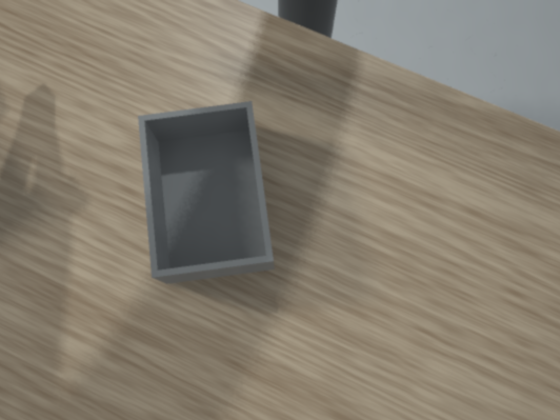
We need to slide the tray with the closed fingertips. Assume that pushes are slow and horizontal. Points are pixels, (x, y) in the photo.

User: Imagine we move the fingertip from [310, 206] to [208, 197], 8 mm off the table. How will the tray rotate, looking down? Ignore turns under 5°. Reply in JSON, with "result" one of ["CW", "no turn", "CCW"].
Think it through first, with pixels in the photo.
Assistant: In the photo, it goes mostly left.
The center of mass is at [209, 196].
The push's line passes through the center of mass.
Pushing left, through the center of mass, slides it with almost no turn.
Answer: {"result": "no turn"}
